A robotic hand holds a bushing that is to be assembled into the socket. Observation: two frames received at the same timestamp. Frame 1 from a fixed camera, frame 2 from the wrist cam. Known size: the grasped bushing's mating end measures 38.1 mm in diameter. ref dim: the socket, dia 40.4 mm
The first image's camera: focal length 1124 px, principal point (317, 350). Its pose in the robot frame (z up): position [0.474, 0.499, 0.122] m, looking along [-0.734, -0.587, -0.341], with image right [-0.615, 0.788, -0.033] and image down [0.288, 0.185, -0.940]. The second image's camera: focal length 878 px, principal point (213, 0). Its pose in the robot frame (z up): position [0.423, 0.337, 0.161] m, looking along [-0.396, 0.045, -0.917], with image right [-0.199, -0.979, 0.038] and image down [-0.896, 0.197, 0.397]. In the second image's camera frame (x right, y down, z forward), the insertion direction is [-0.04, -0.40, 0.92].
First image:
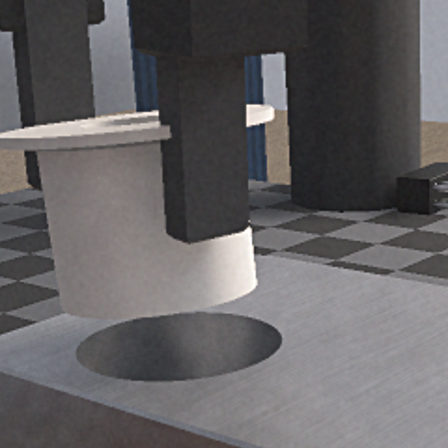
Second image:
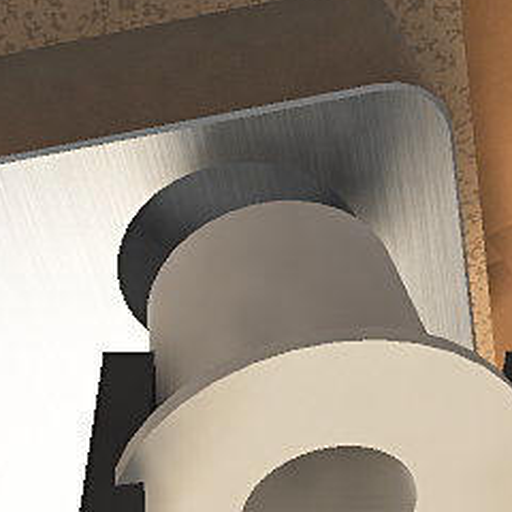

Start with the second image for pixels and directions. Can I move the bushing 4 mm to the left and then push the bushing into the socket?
No. Tilt the bushing's back end 5° to the left, pivoting on its leading end. Then make that move, and guide it straight in.
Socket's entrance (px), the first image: (179, 343)
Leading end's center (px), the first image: (159, 293)
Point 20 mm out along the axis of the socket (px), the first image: (172, 245)
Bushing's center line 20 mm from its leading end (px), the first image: (146, 191)
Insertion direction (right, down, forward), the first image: [0.03, 0.94, 0.34]
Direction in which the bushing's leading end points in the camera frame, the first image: [0.09, 0.96, 0.27]
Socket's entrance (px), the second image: (242, 268)
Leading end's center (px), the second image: (273, 305)
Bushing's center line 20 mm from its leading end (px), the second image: (303, 415)
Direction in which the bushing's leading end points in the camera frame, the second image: [-0.13, -0.39, 0.91]
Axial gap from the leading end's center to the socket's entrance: 10 mm
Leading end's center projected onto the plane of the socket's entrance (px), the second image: (267, 262)
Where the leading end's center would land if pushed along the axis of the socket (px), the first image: (163, 340)
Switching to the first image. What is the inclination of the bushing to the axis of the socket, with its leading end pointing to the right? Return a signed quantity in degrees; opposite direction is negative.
3
